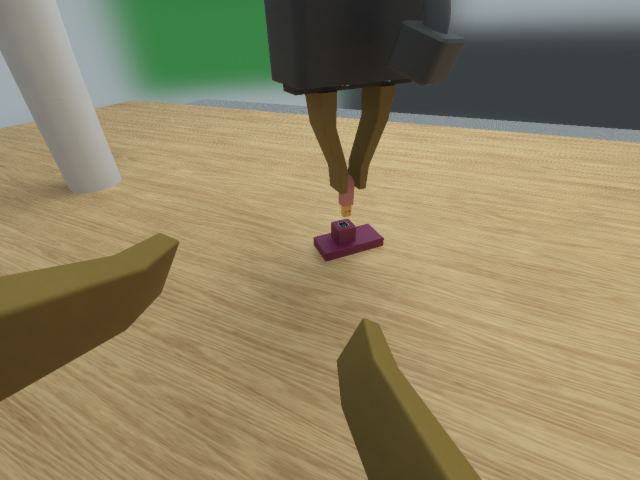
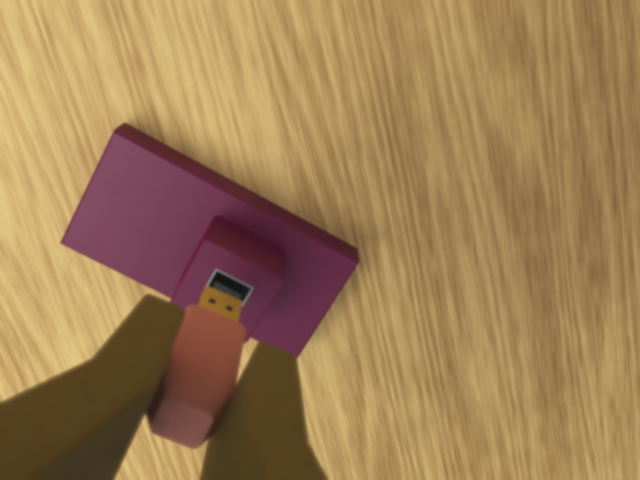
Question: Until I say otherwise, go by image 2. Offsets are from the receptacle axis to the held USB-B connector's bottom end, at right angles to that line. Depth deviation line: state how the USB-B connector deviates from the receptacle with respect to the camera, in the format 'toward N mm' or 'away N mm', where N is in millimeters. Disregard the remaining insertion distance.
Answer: toward 2 mm
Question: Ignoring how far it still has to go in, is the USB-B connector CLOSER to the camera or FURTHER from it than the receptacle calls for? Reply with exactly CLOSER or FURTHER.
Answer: CLOSER
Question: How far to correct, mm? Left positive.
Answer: -1 mm
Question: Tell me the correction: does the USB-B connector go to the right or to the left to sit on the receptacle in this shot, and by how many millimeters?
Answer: To the right, 1 millimeter
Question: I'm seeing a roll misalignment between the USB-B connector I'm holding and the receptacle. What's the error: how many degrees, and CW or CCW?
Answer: 4° CCW
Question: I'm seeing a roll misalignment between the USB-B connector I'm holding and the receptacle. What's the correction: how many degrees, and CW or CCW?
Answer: 4° CW
